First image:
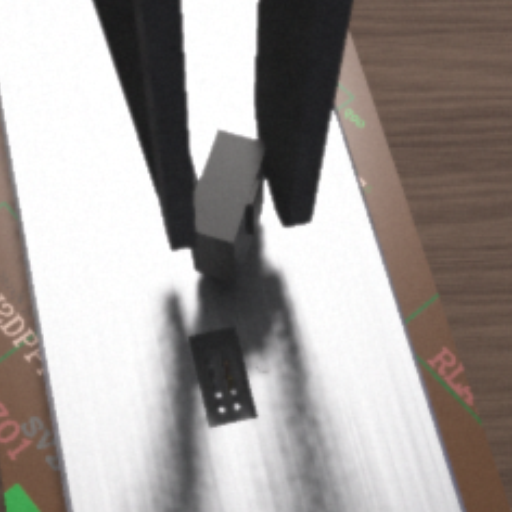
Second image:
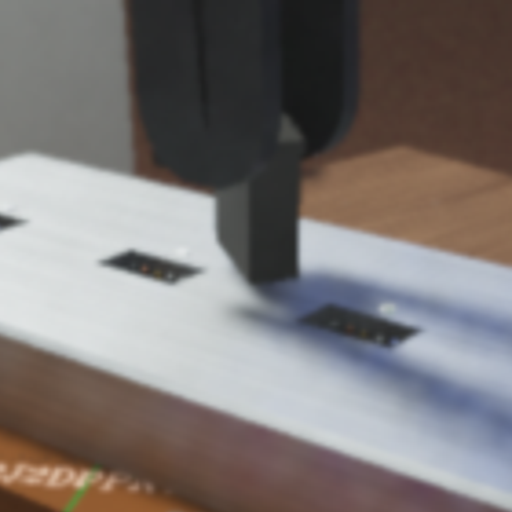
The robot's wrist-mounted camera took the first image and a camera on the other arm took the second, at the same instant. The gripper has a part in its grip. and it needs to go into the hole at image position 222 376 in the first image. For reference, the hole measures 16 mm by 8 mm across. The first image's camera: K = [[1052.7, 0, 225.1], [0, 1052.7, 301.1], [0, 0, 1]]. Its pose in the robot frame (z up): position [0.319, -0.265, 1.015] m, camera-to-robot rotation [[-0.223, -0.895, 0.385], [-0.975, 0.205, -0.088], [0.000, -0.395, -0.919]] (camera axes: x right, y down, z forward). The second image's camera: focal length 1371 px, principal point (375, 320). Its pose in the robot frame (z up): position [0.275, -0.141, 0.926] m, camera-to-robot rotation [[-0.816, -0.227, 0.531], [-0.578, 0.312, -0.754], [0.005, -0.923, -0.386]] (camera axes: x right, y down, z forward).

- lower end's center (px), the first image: (229, 236)
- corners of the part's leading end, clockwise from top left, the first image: (222, 189), (265, 201), (237, 284), (193, 271)
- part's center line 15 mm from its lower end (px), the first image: (226, 200)
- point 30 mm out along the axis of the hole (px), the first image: (222, 302)
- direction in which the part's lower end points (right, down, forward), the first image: [0.04, 0.31, 0.95]
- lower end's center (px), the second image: (256, 260)
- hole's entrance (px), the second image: (359, 325)
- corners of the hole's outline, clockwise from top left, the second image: (293, 321), (329, 303), (426, 329), (391, 349)
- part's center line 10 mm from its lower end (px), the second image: (256, 196)
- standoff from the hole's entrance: 2 mm
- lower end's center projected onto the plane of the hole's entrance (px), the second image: (256, 275)
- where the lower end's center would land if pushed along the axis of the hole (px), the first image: (229, 242)

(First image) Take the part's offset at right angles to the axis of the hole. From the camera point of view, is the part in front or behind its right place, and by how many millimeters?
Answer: Behind, 24 mm

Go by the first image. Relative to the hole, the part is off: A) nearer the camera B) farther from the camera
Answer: B

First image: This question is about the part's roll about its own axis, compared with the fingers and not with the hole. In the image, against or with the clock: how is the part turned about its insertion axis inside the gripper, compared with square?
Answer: with the clock

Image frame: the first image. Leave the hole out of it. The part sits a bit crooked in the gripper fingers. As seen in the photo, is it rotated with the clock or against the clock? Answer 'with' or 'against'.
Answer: with

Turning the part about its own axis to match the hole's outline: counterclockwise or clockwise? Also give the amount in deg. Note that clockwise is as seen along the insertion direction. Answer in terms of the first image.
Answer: 31 degrees counterclockwise

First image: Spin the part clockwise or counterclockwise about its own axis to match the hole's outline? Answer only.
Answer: counterclockwise

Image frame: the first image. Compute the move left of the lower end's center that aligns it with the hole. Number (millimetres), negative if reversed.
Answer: +1

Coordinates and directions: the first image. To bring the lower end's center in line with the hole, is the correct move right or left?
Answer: left

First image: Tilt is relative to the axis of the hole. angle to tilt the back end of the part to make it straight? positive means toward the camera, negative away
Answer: -5°
